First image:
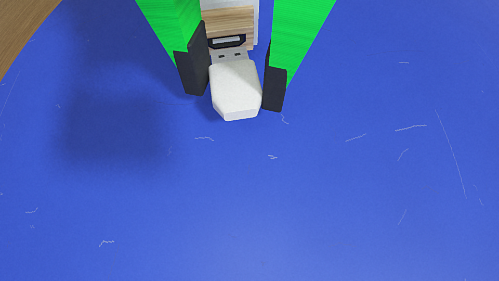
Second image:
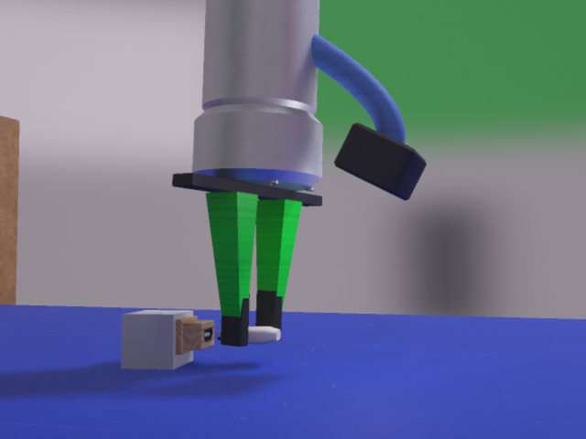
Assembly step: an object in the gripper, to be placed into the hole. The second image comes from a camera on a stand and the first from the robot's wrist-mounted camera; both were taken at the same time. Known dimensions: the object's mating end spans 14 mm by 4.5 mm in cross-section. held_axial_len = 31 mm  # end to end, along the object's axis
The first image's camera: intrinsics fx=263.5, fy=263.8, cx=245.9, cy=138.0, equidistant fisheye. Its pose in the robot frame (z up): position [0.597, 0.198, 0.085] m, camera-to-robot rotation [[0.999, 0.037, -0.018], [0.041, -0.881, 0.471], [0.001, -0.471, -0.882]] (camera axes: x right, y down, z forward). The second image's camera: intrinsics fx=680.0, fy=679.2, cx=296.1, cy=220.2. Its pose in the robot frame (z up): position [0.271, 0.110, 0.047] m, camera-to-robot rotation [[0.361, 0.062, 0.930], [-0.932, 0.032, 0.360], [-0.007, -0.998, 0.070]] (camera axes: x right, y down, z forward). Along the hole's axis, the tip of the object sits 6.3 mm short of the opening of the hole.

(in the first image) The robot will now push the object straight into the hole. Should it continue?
Yes. It's lined up and straight, so push it straight in.
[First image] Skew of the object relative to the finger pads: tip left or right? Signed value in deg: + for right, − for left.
-24.0
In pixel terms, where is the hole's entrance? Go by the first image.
(226, 42)
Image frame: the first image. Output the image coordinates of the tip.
(228, 52)
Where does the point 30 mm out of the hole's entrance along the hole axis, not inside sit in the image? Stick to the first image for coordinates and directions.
(237, 98)
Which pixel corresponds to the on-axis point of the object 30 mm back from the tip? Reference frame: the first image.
(240, 113)
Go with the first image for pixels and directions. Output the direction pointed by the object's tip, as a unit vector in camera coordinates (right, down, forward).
[-0.17, -0.87, 0.46]
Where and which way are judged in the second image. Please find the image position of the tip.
(220, 334)
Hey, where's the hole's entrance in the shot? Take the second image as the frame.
(208, 334)
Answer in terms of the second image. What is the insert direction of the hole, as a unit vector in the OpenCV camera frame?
[-0.99, 0.02, 0.15]
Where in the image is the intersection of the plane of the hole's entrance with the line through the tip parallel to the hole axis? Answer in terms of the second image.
(208, 334)
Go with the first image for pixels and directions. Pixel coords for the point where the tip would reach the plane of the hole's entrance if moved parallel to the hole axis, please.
(226, 42)
